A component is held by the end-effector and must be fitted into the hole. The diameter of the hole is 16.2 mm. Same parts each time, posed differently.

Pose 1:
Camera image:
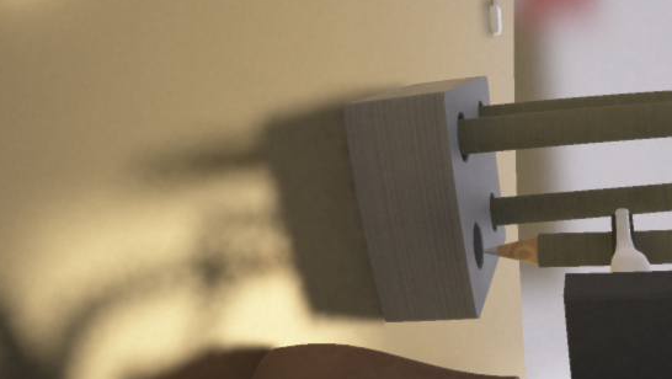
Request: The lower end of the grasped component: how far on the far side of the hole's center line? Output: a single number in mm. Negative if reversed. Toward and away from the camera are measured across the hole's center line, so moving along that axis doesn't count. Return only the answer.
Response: -0.2
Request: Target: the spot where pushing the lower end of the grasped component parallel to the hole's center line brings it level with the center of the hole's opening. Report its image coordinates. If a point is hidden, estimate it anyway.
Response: (479, 251)

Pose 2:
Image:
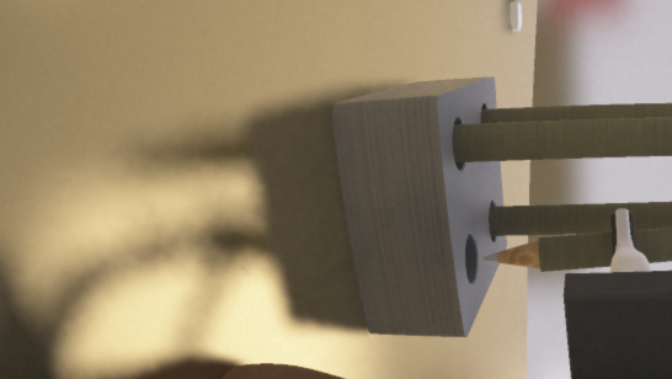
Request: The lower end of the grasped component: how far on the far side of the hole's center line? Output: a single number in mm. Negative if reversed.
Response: 7.1
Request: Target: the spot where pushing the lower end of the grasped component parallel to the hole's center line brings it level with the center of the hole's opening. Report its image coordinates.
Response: (477, 258)

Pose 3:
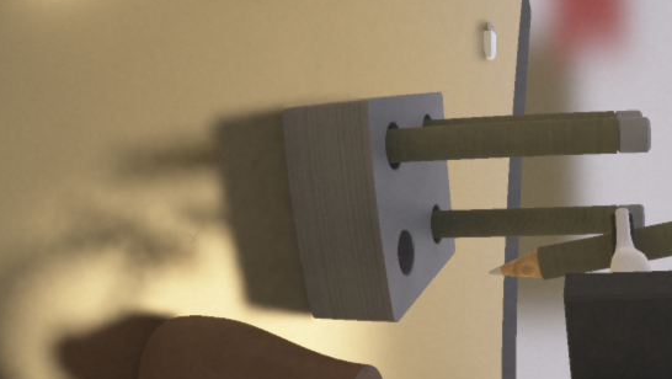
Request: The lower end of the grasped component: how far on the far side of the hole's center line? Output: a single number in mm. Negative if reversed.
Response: 4.4
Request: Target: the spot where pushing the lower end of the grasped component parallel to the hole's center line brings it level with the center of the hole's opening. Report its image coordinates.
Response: (411, 273)

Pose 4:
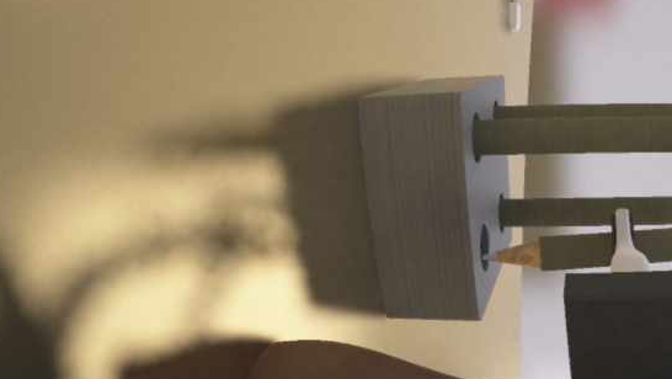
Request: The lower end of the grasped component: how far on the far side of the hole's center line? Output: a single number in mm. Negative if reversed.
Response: -6.1
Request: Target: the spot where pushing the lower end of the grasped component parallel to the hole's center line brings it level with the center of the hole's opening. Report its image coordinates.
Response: (481, 257)

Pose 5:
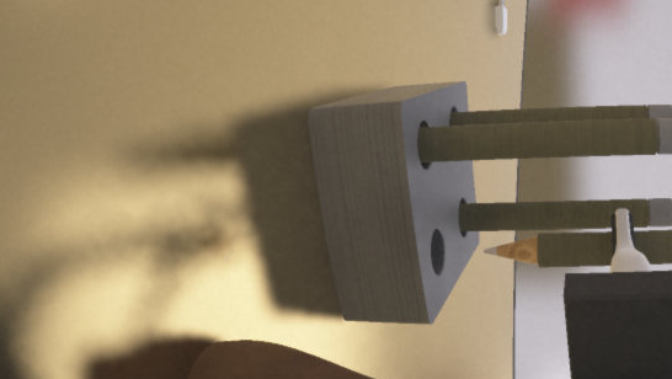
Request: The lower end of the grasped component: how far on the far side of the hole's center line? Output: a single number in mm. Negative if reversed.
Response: 0.0
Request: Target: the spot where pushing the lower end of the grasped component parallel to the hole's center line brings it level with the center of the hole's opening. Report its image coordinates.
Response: (438, 251)

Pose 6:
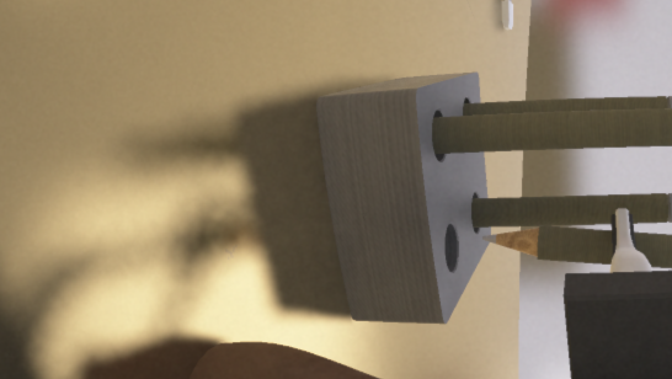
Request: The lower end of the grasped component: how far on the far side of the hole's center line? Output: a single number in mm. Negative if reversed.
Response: 4.9
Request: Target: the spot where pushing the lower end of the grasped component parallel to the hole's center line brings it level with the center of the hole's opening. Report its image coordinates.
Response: (456, 238)
